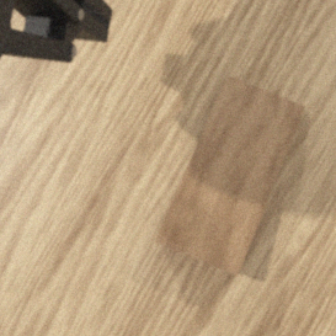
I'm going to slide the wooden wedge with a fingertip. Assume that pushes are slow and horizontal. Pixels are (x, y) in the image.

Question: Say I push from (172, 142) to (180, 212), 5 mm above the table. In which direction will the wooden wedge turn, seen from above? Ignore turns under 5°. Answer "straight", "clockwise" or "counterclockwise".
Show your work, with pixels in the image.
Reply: In the image, it goes mostly down.
The center of mass is at (223, 194).
The push's line passes left of the center of mass.
Pushing down, left of the center of mass, turns it counterclockwise.
Answer: counterclockwise
